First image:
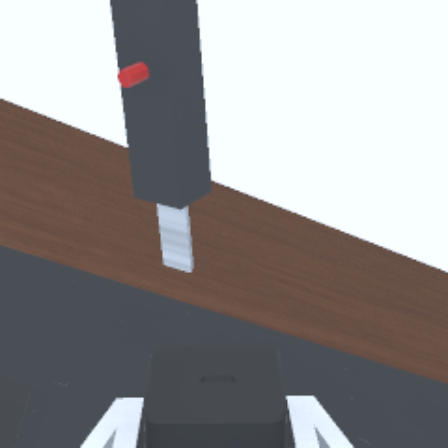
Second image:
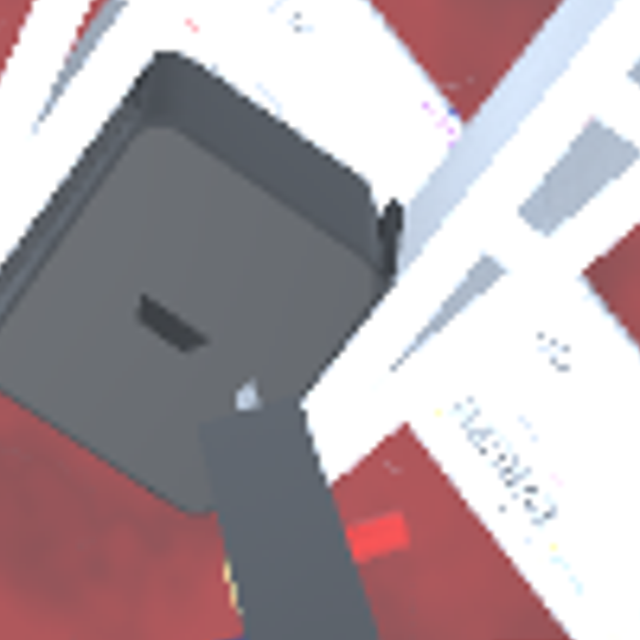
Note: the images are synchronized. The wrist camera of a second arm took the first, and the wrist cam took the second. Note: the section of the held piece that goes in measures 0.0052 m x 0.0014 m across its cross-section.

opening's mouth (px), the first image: (217, 378)
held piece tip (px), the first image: (180, 267)
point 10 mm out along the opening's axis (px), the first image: (217, 321)
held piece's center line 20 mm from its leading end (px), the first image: (166, 134)
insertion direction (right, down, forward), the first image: [0.01, 0.87, 0.49]
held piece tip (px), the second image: (252, 418)
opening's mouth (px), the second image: (169, 327)
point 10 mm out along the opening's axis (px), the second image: (164, 368)
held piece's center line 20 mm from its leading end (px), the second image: (278, 511)
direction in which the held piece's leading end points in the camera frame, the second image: [-0.12, -0.36, 0.93]
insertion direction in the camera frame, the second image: [-0.02, -0.38, 0.92]
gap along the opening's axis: 20.5 mm
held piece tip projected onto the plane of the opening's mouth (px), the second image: (256, 330)
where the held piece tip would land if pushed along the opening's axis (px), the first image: (183, 389)

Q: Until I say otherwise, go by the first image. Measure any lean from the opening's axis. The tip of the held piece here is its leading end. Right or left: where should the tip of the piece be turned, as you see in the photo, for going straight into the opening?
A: left

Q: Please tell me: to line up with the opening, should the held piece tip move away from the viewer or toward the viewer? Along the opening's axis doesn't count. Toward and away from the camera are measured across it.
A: away

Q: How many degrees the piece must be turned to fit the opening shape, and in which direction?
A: 38° counterclockwise

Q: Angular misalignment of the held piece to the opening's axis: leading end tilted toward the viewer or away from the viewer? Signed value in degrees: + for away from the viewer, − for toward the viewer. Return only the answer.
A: +4

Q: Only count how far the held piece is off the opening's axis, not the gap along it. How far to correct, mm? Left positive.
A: -5.3 mm

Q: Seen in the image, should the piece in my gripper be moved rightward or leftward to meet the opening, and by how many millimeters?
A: Rightward, 5.3 mm

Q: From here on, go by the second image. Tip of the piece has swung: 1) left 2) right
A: 1
